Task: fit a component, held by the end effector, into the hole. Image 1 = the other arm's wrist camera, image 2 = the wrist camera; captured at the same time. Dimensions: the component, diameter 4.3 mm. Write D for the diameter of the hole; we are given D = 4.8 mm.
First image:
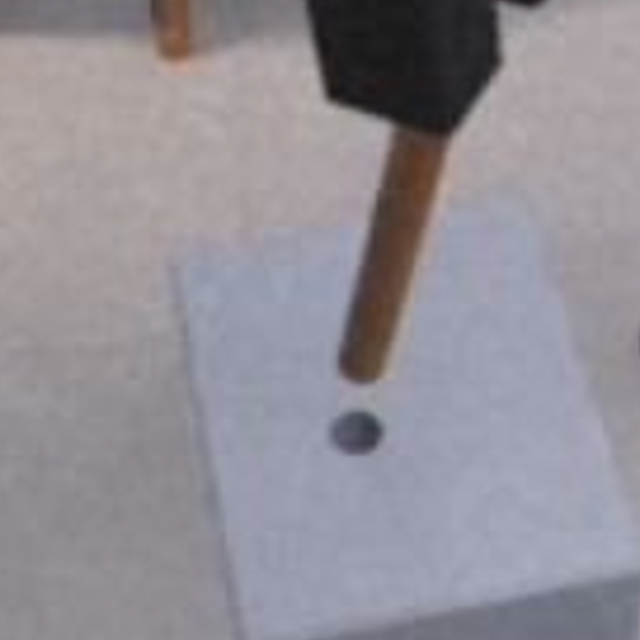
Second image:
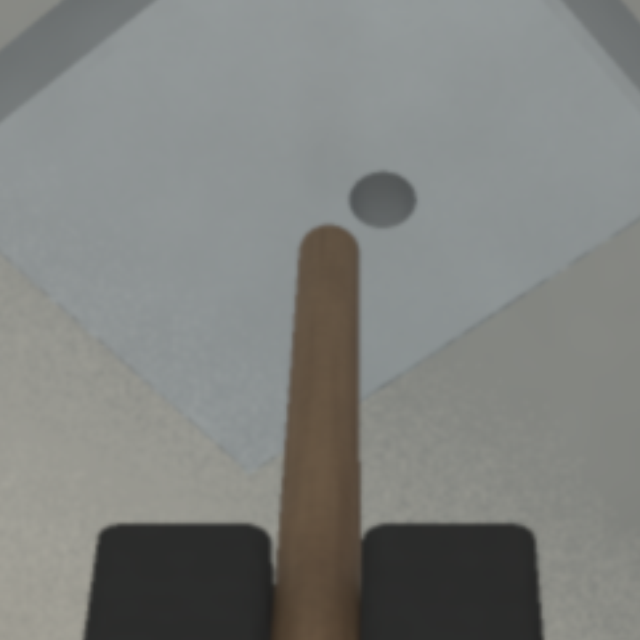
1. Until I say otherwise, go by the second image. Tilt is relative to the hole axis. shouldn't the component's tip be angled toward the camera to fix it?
yes
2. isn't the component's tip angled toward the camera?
no
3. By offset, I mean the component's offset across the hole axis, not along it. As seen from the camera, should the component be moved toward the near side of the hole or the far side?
near
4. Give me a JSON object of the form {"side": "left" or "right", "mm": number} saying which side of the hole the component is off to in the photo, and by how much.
{"side": "left", "mm": 3.7}
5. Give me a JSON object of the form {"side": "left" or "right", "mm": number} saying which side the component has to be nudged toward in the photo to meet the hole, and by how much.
{"side": "right", "mm": 3.7}
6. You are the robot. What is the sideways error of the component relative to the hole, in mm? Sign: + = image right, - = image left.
-3.7 mm
